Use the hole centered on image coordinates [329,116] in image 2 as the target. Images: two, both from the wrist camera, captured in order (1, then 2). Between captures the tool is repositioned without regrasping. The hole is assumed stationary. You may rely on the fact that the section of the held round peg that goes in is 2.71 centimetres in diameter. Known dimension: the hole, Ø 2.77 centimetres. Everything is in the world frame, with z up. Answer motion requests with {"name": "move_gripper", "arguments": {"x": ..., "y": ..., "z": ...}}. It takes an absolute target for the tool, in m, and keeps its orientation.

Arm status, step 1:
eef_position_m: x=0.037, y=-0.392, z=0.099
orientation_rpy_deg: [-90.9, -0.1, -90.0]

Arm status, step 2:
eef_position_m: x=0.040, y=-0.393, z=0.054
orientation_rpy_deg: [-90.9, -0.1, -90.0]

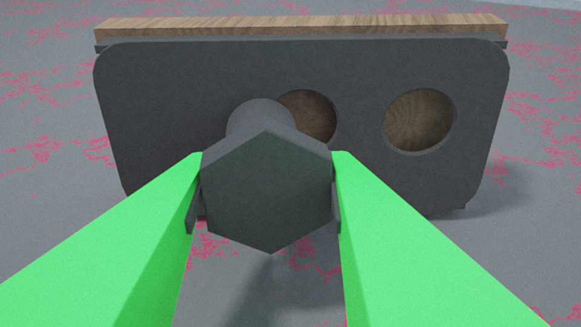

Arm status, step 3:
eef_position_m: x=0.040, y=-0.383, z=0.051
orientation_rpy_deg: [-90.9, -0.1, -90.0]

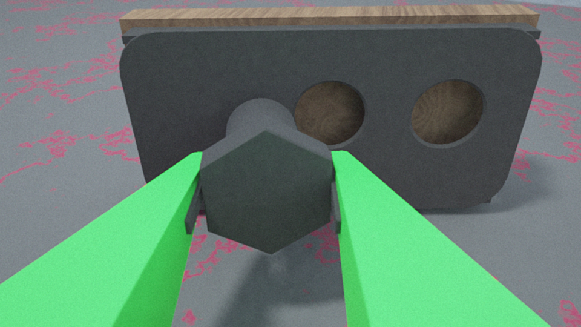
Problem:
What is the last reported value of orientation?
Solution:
[-90.9, -0.1, -90.0]
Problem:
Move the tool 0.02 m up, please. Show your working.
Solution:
Now at x=0.040, y=-0.383, z=0.051
Move by x=0.000, y=0.000, z=0.020
x: 0.040 + 0.000 = 0.040
y: -0.383 + 0.000 = -0.383
z: 0.051 + 0.020 = 0.071
Answer: {"name": "move_gripper", "arguments": {"x": 0.040, "y": -0.383, "z": 0.071}}
